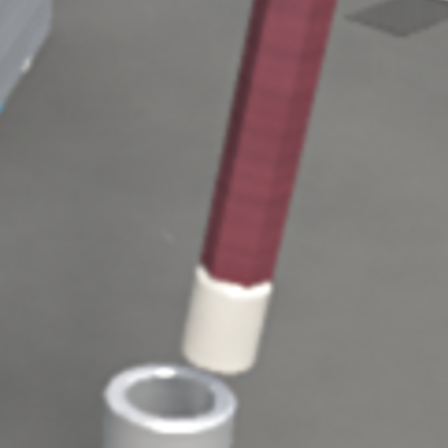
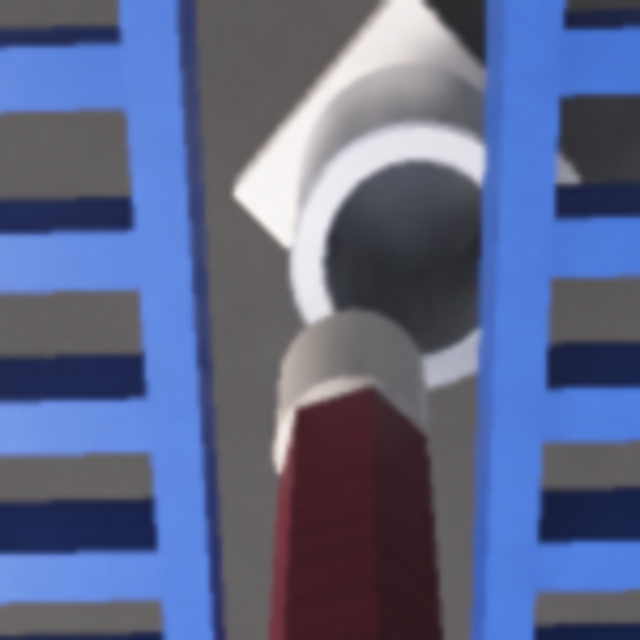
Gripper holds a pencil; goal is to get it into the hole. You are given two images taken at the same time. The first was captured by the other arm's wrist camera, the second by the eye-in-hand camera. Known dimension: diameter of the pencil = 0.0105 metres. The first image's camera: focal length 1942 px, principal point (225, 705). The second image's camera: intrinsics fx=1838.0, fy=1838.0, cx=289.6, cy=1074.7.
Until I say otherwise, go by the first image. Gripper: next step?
Swing the pencil's back end 6° to the left, pivoting on its leading end. Shift the pencil 6 mm to the left and 4 mm further from the camera. Then slide it straight in.
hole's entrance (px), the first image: (170, 394)
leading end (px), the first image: (216, 359)
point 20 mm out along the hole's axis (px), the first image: (181, 270)
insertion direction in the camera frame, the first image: [-0.09, 0.78, 0.62]
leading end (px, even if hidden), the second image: (352, 378)
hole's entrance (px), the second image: (416, 263)
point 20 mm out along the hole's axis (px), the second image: (426, 337)
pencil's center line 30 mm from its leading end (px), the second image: (353, 574)
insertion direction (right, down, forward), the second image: [0.02, -0.60, 0.80]
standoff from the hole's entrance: 9 mm
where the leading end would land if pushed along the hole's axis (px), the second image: (352, 344)
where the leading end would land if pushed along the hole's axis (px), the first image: (210, 413)

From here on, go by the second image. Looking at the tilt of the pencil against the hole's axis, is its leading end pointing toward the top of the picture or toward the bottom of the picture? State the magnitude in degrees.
up, 6°

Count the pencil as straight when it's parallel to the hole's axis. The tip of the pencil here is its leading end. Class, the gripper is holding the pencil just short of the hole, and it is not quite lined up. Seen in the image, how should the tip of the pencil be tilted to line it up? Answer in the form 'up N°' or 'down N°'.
down 6°
